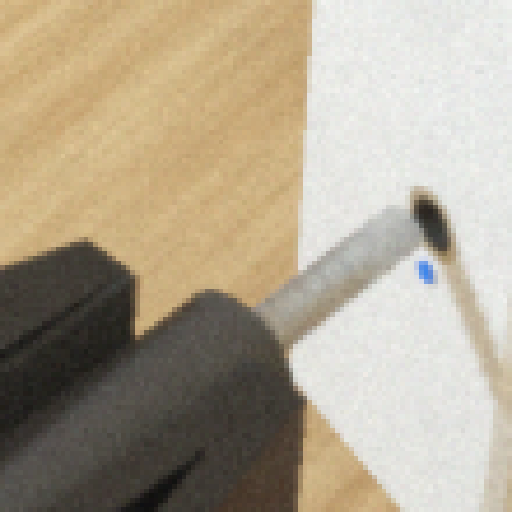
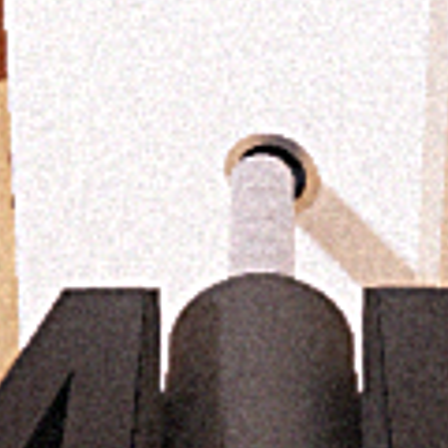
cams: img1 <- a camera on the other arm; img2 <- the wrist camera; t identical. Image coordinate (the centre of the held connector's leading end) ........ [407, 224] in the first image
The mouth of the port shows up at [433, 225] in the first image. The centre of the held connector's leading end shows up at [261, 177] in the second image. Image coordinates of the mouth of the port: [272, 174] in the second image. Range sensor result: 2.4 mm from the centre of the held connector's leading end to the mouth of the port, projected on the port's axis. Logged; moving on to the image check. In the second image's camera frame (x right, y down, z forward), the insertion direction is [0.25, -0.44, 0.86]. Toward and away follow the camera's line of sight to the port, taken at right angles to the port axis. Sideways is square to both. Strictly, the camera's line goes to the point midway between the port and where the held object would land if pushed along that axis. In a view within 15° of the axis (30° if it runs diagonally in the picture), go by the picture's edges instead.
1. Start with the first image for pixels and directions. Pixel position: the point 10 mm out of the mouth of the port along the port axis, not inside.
[320, 276]
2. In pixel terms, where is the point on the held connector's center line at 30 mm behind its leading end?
[119, 447]
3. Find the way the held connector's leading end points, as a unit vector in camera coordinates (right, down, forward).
[0.67, -0.49, 0.56]
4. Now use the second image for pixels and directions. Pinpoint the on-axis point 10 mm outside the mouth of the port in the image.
[231, 264]
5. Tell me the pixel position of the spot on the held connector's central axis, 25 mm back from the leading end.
[261, 431]
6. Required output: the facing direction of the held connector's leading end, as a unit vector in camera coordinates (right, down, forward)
[0.00, -0.44, 0.90]
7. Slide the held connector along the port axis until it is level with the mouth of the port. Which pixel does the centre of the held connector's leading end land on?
[270, 156]
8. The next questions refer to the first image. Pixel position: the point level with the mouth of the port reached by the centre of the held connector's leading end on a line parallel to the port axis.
[433, 211]
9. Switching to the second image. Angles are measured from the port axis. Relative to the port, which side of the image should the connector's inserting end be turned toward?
Right
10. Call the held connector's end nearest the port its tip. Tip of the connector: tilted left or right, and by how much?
Left by 13°
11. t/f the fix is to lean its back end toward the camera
false
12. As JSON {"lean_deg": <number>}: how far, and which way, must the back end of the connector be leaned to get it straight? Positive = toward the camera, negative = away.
{"lean_deg": -6}
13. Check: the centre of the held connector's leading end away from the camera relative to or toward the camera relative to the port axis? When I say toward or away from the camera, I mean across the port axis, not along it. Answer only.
Toward
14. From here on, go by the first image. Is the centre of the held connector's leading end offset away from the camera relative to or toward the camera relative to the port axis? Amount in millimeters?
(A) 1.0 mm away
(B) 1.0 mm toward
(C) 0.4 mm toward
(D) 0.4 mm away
B
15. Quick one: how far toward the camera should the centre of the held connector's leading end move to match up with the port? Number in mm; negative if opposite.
-1.0
